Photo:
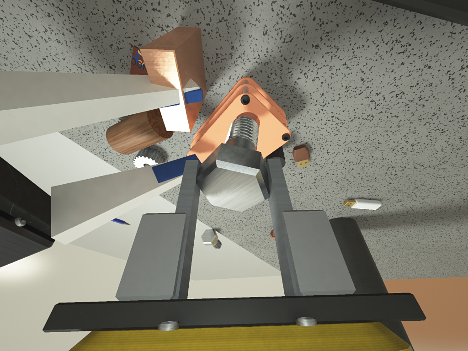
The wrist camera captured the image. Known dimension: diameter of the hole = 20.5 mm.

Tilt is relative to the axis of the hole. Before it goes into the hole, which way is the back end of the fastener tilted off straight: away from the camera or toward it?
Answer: The back end is tilted 4° toward the camera.
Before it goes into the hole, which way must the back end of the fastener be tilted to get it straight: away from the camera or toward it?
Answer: The back end must be tilted 4° away from the camera.
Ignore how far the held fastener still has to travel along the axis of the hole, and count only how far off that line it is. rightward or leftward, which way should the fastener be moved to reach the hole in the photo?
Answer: rightward
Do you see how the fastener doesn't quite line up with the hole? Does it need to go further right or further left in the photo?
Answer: It needs to go further right.
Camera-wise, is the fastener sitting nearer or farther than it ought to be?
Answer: nearer
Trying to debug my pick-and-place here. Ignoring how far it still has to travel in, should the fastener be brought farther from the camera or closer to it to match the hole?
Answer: Farther
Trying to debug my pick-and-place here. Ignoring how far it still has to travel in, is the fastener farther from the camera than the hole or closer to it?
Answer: Closer
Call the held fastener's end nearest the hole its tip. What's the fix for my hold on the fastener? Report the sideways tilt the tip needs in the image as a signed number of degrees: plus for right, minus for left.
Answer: -5°
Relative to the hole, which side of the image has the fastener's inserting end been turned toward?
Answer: Right
